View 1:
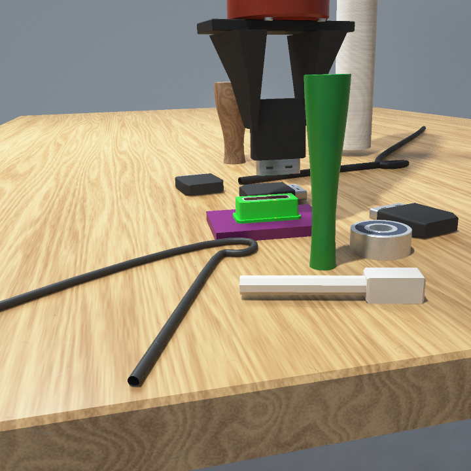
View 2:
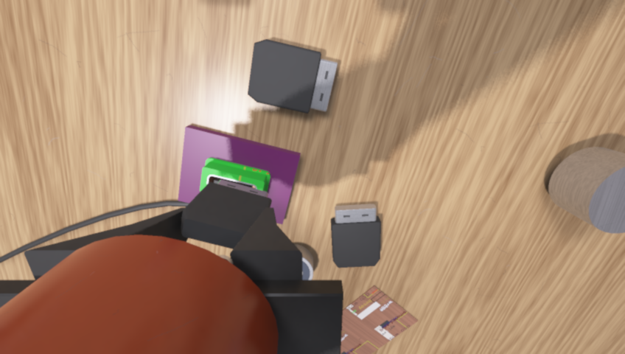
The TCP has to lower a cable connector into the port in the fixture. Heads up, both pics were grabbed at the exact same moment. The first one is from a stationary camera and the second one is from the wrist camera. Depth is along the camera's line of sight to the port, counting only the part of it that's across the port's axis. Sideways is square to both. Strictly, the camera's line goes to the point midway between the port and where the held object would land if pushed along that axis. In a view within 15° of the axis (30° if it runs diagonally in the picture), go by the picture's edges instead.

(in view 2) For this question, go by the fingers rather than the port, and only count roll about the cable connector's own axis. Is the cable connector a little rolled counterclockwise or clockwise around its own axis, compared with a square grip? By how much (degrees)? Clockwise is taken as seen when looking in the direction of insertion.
17 deg clockwise
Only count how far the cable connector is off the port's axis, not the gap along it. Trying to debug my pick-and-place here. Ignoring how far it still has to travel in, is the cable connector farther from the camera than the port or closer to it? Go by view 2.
Closer
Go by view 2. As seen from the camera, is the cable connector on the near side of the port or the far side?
near
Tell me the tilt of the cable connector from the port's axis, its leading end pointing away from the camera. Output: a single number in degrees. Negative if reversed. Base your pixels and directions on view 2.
1
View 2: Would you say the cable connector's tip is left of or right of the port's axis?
right
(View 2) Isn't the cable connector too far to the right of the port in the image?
Yes
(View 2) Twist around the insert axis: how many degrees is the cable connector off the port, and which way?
2°, clockwise
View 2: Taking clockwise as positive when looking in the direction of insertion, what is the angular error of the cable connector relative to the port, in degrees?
2°
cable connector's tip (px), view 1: [278, 173]
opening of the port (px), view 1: [266, 197]
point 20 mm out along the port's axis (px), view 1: [265, 166]
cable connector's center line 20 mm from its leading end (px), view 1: [277, 142]
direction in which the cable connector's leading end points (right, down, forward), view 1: [0.03, 0.96, 0.28]
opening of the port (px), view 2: [231, 186]
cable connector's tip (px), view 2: [243, 191]
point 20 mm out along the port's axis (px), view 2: [222, 201]
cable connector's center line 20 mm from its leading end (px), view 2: [234, 207]
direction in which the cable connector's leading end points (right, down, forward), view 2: [0.00, -0.34, 0.94]
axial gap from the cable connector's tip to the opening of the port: 13.9 mm
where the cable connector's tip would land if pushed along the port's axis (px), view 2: [248, 181]
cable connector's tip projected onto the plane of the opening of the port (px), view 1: [278, 195]
